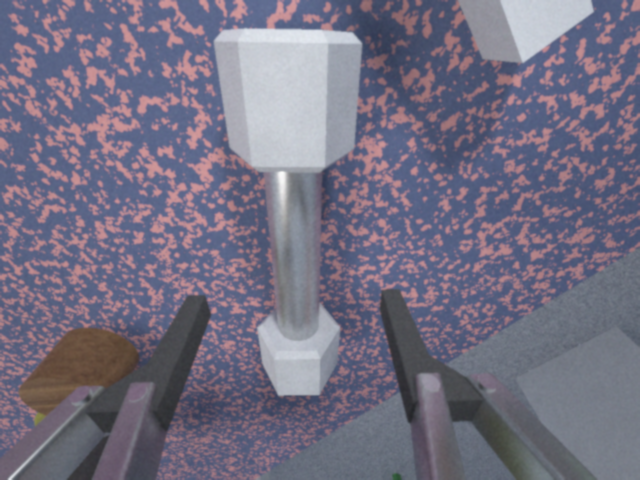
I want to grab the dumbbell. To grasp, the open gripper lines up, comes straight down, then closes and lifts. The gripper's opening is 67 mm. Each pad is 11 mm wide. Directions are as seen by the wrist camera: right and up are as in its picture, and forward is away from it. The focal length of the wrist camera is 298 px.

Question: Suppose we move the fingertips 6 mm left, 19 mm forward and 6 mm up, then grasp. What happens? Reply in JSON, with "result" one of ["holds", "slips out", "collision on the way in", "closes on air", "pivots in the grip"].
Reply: {"result": "closes on air"}
